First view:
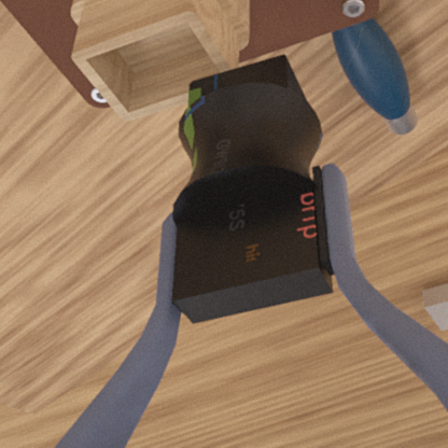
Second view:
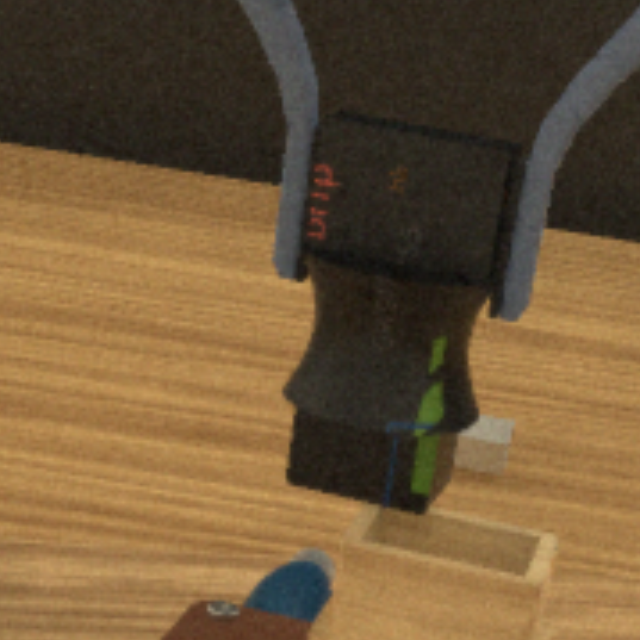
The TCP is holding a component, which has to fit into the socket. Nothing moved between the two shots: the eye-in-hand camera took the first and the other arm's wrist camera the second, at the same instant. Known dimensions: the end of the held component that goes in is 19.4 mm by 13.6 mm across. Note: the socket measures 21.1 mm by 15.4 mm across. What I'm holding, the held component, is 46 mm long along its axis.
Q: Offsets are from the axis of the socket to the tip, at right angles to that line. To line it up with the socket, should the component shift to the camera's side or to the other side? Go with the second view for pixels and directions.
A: the camera's side
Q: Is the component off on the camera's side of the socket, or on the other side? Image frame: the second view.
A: the other side
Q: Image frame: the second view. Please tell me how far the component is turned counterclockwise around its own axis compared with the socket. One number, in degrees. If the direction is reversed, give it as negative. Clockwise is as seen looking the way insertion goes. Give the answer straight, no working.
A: -3.3
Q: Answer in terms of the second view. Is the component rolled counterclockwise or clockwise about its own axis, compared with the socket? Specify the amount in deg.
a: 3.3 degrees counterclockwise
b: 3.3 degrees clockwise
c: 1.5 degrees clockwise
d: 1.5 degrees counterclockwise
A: b
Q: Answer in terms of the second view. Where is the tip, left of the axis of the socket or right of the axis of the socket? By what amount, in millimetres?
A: 12 mm left
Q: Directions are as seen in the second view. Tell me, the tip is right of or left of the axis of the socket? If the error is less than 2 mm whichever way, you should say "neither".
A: Left
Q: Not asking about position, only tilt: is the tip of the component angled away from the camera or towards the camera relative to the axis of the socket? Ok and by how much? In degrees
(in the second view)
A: 0.1 degrees towards
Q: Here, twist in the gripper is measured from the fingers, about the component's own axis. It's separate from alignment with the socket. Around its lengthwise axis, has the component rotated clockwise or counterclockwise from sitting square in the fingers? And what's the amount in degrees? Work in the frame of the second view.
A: 4.0 degrees clockwise
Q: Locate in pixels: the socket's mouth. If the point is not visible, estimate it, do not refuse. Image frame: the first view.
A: (156, 70)
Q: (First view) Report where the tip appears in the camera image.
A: (250, 90)
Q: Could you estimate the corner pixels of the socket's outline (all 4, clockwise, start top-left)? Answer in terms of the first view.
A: (85, 59), (187, 22), (225, 80), (128, 112)
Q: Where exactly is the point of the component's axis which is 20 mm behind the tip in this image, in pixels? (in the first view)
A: (251, 169)
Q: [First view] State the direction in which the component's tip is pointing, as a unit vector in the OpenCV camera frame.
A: [-0.04, -0.72, 0.69]
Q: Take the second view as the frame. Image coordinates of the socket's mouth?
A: (452, 538)
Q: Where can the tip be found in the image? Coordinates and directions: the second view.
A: (368, 486)
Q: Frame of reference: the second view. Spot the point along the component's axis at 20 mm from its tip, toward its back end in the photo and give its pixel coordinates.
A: (391, 338)
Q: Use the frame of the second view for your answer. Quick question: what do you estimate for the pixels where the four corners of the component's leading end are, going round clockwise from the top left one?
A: (289, 484), (317, 458), (445, 487), (422, 515)
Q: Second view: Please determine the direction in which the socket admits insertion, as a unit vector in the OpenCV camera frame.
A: [-0.14, 0.86, 0.49]
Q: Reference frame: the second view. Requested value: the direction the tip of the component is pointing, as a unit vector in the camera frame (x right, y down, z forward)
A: [-0.13, 0.87, 0.48]
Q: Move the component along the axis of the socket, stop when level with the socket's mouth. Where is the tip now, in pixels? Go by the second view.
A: (368, 488)
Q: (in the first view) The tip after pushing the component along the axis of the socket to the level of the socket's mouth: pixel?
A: (250, 89)
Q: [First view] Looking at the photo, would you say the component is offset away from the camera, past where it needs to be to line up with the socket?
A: Yes
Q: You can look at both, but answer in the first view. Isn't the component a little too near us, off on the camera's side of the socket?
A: No
